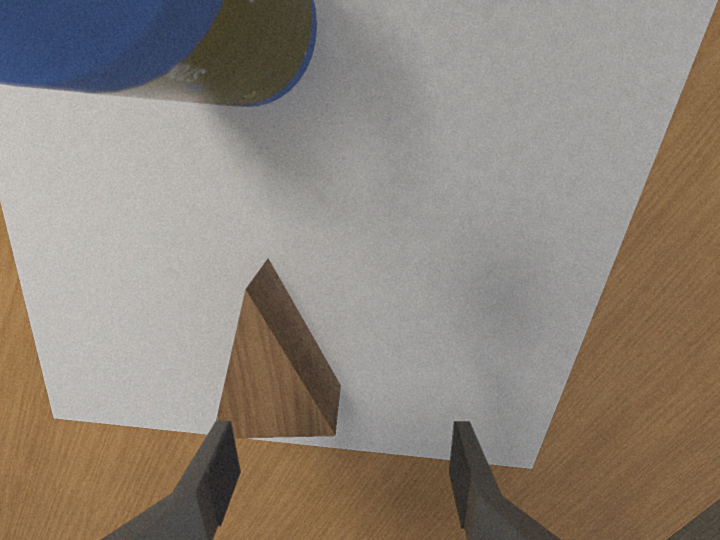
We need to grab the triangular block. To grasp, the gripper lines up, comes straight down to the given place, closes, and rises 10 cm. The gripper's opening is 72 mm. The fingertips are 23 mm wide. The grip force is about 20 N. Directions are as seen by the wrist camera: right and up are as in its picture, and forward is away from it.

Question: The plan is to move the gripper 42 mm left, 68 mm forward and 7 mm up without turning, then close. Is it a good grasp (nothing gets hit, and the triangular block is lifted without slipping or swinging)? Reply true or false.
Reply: true

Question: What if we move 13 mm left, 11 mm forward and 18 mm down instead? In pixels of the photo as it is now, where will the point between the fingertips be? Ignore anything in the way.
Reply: [307, 481]

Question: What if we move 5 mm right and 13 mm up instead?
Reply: [357, 409]

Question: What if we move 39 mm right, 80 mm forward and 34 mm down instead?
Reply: [420, 441]

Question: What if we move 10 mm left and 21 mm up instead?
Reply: [314, 384]
